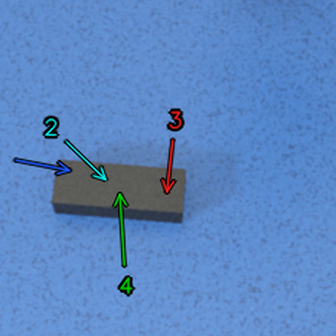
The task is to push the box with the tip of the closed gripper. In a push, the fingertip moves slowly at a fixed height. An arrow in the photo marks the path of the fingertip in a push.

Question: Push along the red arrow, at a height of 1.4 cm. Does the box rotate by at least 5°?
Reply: Yes.
